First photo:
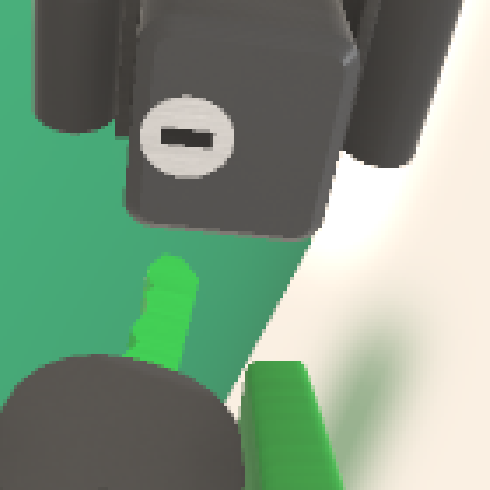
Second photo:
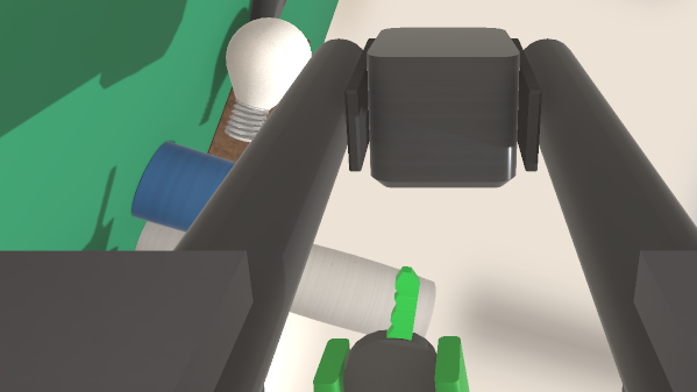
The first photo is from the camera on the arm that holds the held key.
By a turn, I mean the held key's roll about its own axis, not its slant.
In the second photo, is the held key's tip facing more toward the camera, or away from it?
Toward

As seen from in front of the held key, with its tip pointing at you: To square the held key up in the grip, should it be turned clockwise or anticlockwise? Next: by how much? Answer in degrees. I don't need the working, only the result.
Clockwise, 7.7 degrees

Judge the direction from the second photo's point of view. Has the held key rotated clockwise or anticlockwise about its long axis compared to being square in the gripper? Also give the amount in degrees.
Anticlockwise, 7.7 degrees

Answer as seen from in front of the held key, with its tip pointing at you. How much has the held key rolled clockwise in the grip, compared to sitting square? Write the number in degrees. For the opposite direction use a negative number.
-7.7
